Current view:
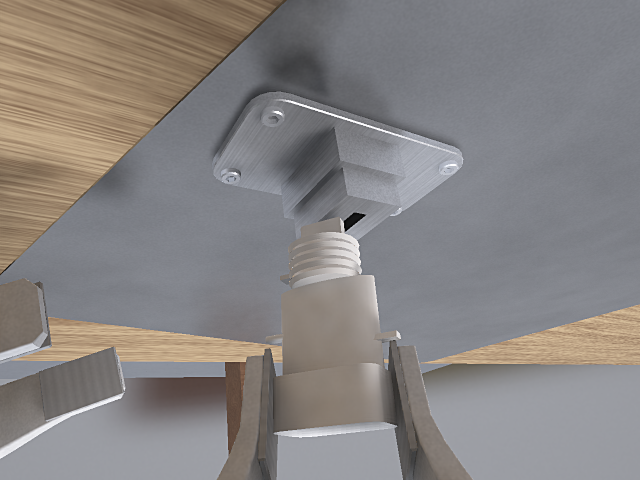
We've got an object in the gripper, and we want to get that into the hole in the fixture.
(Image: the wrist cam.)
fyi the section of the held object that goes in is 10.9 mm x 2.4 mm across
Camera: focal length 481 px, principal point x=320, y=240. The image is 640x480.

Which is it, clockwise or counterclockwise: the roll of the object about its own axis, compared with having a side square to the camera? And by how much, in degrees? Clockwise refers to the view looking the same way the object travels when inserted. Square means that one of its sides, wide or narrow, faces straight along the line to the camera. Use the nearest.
counterclockwise, 22°
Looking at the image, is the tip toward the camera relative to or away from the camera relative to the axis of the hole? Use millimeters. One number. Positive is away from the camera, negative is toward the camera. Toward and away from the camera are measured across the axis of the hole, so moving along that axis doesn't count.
-4.9
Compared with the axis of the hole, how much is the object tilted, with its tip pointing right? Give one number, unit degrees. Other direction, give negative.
4
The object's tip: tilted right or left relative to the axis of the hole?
right
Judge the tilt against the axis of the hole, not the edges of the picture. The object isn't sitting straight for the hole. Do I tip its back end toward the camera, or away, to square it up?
Away
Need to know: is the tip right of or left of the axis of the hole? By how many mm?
left, 6.4 mm
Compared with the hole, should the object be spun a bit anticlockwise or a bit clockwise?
anticlockwise
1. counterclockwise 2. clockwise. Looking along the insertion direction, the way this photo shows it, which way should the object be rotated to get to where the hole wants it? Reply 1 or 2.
1
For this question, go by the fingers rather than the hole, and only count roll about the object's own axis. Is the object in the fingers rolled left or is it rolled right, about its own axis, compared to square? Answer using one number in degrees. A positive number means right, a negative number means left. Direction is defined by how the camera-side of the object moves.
-22
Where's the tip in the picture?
x=321, y=223
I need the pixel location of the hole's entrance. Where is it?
x=347, y=224
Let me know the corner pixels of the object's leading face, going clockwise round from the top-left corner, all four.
x=301, y=226, x=339, y=216, x=342, y=220, x=305, y=230
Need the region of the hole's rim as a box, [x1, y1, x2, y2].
[328, 212, 366, 235]
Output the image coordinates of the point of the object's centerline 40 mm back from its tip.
x=332, y=383
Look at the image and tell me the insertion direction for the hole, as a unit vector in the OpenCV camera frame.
[-0.12, -0.89, 0.43]
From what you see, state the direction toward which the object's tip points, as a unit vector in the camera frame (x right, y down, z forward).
[-0.06, -0.89, 0.46]
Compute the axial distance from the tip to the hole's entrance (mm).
1.1 mm
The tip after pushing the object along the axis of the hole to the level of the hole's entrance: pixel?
x=321, y=219
